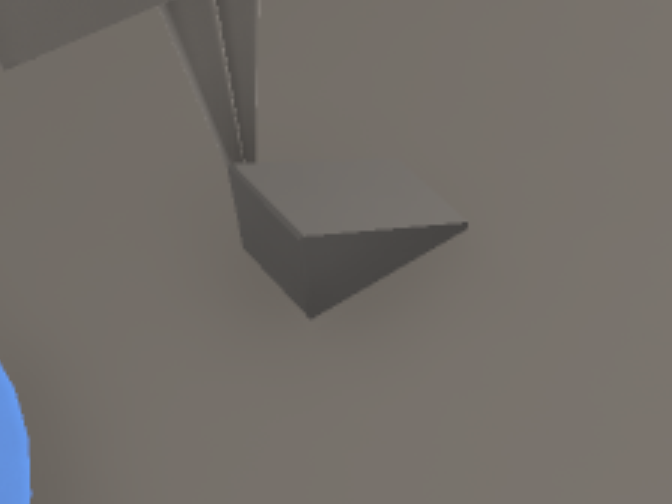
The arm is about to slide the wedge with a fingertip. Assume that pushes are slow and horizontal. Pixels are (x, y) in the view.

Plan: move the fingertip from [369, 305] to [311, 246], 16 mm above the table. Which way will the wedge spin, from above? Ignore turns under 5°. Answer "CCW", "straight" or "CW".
CW
